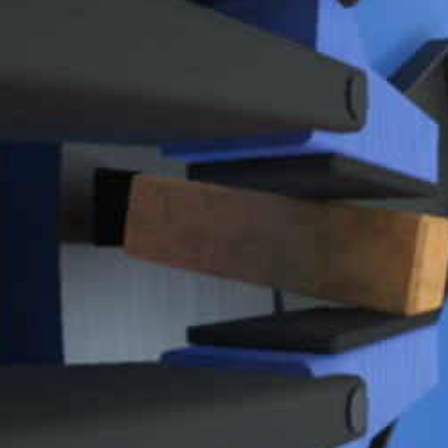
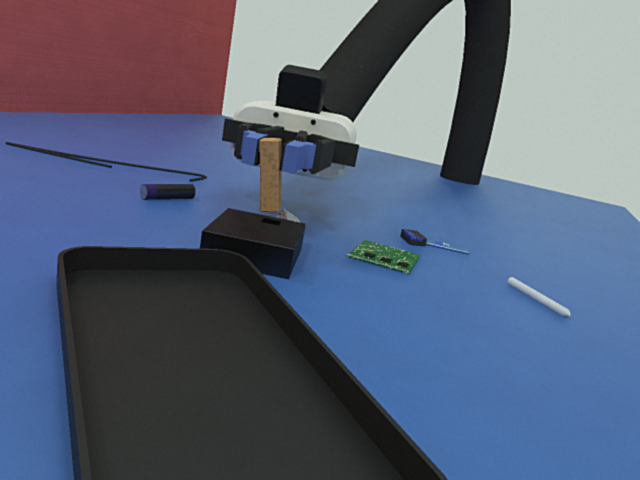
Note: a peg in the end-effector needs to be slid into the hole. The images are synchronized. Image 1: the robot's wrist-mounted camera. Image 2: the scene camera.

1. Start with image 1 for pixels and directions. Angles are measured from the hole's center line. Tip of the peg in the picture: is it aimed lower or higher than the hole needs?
higher
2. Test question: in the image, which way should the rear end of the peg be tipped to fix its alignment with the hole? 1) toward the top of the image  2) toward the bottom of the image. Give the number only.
1
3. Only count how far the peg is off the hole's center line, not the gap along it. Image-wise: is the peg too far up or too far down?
Too far down
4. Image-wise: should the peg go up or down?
Up
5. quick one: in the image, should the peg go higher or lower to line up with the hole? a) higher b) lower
a
